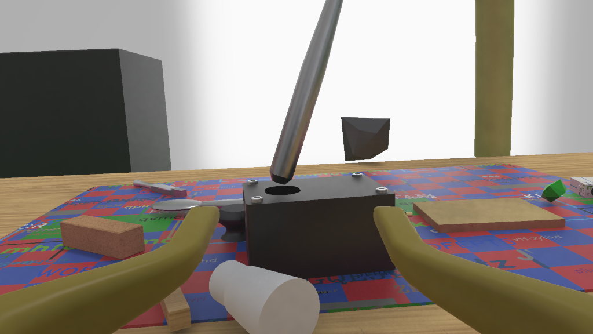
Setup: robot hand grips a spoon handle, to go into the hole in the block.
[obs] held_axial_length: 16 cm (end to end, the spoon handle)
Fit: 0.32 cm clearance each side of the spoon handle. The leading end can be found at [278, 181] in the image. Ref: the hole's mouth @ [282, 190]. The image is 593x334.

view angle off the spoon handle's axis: 82 deg
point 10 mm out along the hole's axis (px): [281, 170]
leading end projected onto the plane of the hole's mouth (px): [278, 189]
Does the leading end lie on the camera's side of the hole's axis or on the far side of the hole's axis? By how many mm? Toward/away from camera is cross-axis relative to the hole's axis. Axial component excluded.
Unclear from this view: probably between 3.0 mm to the camera's side and 8.0 mm to the far side. A closer look or another angle would help.
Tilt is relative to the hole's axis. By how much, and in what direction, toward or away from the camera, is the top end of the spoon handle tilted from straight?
3° away from the camera
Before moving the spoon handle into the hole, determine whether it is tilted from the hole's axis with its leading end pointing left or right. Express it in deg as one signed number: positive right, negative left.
-20
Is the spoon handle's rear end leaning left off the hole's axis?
no
